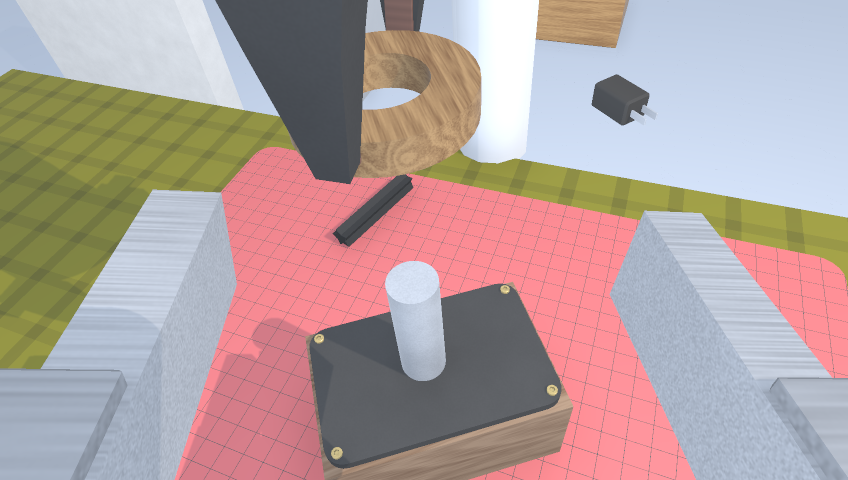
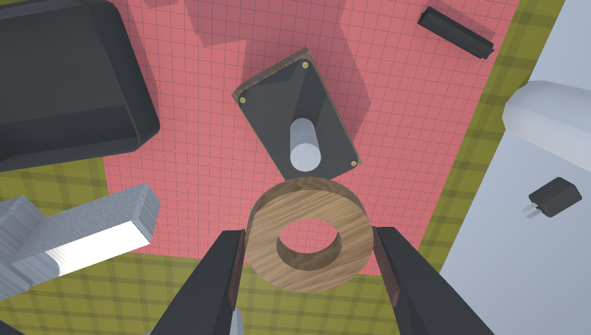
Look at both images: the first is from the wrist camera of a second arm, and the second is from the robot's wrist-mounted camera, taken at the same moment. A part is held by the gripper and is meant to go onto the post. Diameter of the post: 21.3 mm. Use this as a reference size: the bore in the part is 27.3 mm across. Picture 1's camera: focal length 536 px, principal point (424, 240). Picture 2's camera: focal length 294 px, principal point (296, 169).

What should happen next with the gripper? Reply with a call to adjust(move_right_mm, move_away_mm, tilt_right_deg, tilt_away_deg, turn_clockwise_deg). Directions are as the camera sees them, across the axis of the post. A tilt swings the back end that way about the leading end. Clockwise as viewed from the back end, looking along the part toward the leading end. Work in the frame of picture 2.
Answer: adjust(2.9, 0.1, 0, 0, 0)

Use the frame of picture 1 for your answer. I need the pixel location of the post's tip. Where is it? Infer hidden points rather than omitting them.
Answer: (412, 281)

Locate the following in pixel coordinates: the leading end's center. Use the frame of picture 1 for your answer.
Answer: (384, 114)

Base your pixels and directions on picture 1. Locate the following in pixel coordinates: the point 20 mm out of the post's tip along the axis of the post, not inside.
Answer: (407, 248)

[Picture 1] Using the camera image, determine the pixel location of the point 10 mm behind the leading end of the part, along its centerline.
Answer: (379, 83)

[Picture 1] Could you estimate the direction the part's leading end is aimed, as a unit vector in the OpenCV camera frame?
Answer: [0.07, 0.67, 0.74]

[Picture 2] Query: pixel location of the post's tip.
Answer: (305, 157)

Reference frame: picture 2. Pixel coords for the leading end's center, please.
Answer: (307, 229)

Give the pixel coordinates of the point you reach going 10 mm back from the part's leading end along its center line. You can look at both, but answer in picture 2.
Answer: (309, 244)

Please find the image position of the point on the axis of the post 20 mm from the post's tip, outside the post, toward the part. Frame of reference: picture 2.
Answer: (307, 170)

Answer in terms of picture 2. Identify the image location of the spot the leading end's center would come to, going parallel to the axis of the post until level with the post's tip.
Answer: (301, 158)

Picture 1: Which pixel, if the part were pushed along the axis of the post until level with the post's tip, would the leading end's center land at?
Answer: (410, 287)

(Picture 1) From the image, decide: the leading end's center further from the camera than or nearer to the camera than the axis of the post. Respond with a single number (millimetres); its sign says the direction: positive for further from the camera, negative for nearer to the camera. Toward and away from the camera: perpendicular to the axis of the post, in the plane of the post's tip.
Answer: -2.8

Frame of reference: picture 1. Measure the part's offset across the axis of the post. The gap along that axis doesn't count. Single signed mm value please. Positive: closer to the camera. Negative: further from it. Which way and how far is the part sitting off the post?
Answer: 2.8
